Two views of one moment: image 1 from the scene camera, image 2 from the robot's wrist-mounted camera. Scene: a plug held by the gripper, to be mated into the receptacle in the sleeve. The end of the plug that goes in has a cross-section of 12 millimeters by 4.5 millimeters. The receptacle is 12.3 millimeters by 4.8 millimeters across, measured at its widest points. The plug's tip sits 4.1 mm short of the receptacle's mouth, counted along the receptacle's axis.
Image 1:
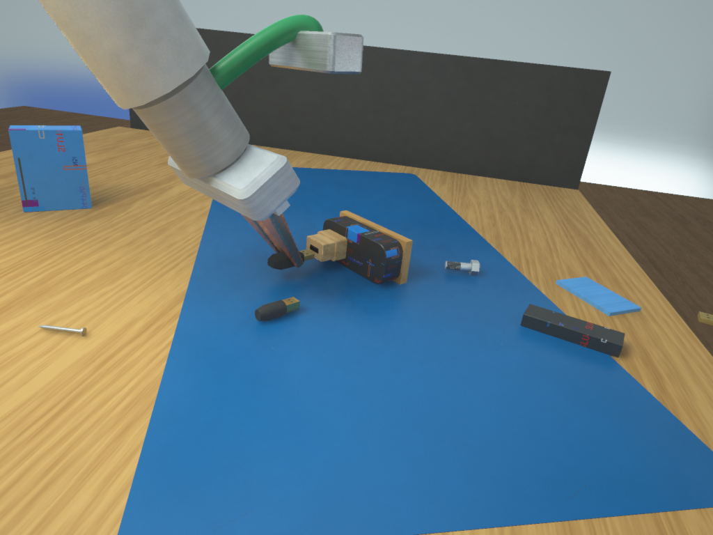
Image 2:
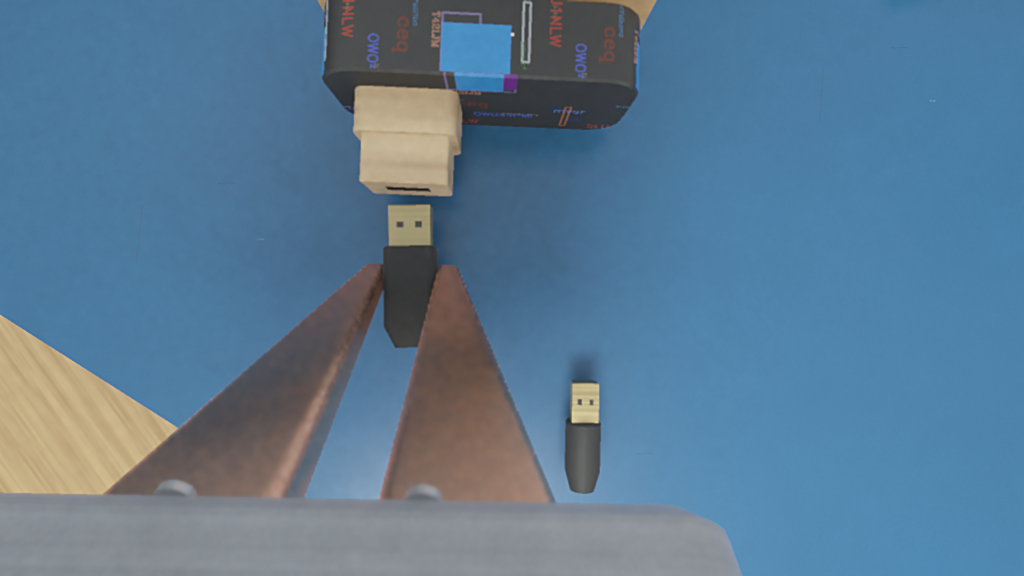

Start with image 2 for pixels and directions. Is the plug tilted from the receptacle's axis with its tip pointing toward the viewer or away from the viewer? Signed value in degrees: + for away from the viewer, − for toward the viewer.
1.6

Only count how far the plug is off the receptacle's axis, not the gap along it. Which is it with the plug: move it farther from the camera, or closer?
Move it closer to the camera, 3.7 mm.

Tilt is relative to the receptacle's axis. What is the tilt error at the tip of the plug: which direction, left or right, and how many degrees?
Left, 2.7°

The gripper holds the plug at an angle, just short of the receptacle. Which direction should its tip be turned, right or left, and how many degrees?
Right, 2.7 degrees

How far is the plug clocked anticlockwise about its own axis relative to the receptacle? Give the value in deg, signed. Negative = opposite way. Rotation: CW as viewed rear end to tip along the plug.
1.5
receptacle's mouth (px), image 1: (314, 248)
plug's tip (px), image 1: (310, 253)
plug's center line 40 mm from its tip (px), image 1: (271, 263)
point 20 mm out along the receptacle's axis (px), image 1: (294, 253)
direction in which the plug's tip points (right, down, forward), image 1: [0.72, -0.20, 0.67]
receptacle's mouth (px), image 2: (408, 189)
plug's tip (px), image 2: (410, 206)
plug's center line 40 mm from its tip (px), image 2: (412, 344)
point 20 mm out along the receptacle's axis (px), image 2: (405, 259)
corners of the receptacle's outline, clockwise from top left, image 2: (384, 186), (429, 188), (431, 191), (388, 190)
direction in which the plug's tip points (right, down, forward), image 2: [-0.02, -1.00, 0.04]
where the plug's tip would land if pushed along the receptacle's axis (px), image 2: (411, 192)
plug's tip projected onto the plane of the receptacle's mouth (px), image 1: (314, 253)

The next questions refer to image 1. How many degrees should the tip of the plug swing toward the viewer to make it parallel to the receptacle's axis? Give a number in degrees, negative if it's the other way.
3.1

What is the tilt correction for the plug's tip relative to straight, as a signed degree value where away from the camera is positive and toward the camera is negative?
-3.1°
